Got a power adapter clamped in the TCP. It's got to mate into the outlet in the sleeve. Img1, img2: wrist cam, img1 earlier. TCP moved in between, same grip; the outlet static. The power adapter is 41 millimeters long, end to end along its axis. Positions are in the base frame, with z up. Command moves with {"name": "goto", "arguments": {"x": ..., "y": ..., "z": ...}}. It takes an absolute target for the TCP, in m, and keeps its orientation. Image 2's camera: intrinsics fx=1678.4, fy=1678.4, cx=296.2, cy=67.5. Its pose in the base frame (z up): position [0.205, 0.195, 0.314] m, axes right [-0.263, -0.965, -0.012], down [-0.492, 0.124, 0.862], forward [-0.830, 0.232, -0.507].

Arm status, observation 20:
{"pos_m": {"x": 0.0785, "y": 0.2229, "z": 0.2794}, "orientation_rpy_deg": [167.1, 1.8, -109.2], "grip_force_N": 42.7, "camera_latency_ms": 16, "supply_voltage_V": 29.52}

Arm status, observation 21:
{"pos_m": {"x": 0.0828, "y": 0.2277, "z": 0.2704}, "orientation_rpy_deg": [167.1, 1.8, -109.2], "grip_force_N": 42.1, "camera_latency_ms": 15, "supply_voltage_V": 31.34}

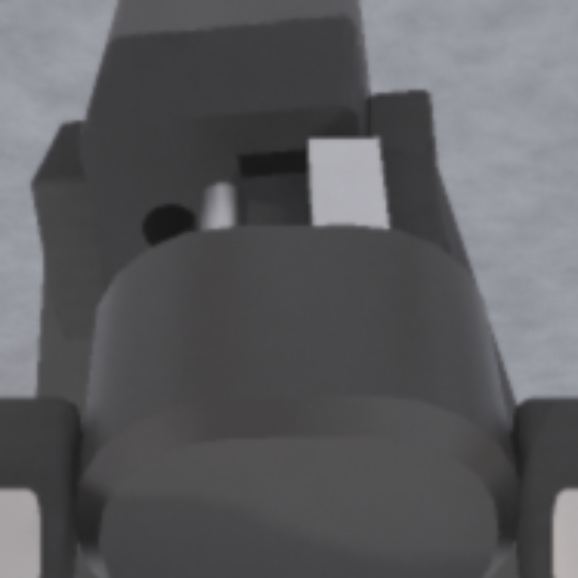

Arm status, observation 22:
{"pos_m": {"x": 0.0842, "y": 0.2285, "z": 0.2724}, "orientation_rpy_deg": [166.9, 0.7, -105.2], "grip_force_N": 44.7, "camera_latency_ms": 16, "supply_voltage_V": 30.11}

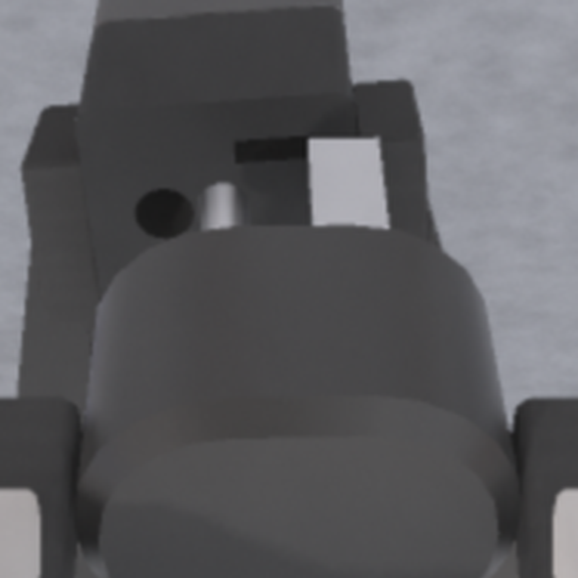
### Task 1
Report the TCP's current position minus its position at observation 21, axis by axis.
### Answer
{"x": 0.0014, "y": 0.0008, "z": 0.0020}

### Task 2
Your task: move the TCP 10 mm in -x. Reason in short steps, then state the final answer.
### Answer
Now at {"x": 0.0842, "y": 0.2285, "z": 0.2724}
Move by {"x": -0.0100, "y": 0.0000, "z": 0.0000}
x: 0.0842 - 0.0100 = 0.0742
y: 0.2285 + 0.0000 = 0.2285
z: 0.2724 + 0.0000 = 0.2724
Answer: {"name": "goto", "arguments": {"x": 0.0742, "y": 0.2285, "z": 0.2724}}
